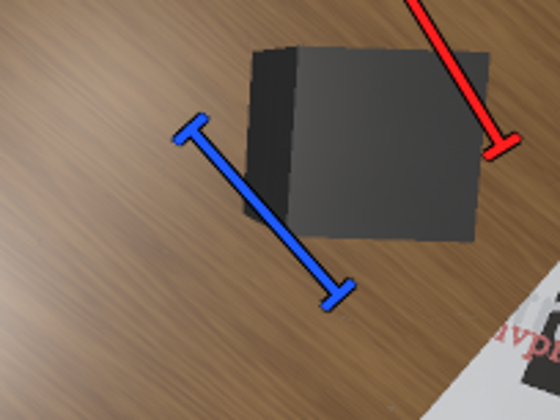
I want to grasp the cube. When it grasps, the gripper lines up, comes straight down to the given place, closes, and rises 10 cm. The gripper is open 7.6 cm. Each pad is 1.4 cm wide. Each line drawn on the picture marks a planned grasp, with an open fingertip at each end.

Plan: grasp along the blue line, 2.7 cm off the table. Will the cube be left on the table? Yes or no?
Yes
